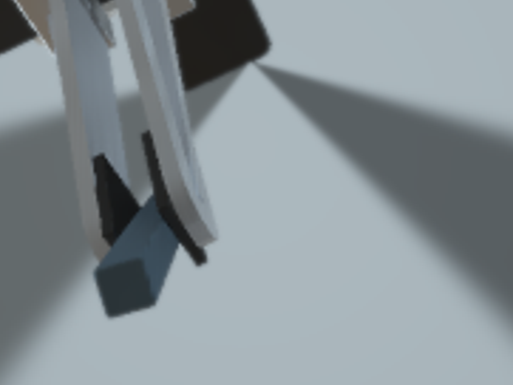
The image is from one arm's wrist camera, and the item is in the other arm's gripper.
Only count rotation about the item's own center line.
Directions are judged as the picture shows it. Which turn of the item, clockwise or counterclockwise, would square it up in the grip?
Counterclockwise
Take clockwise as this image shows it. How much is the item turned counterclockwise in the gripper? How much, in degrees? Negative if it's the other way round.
-10
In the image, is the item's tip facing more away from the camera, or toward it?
Toward
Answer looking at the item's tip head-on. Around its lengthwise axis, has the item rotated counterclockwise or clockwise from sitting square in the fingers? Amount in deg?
Clockwise, 10°
